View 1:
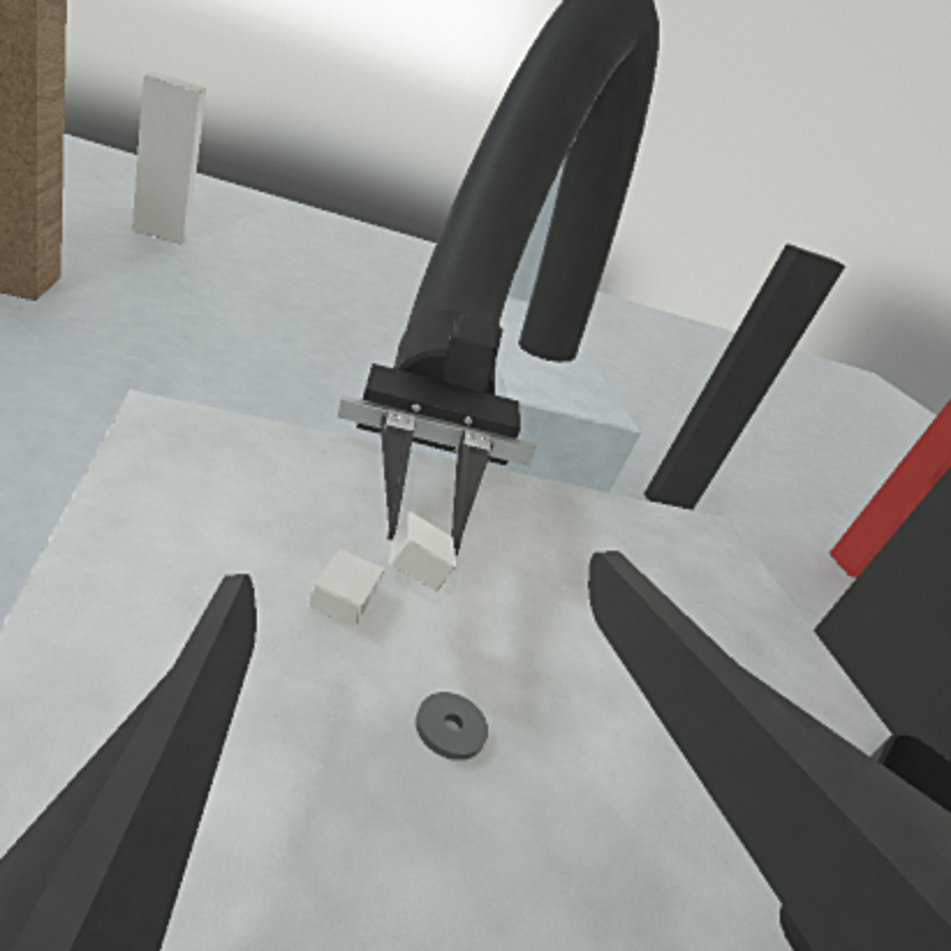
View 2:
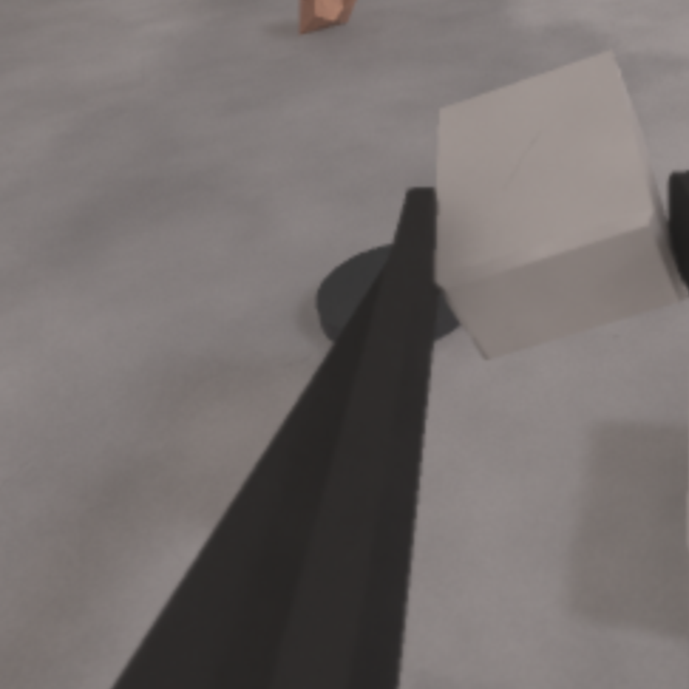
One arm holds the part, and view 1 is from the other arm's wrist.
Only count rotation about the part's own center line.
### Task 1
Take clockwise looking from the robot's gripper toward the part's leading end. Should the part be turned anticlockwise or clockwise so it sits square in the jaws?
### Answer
Clockwise
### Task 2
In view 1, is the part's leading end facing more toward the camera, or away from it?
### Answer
Toward
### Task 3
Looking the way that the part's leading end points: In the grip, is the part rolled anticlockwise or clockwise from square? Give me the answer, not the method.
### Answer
Anticlockwise
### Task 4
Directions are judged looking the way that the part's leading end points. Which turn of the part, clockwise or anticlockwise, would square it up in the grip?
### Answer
Clockwise
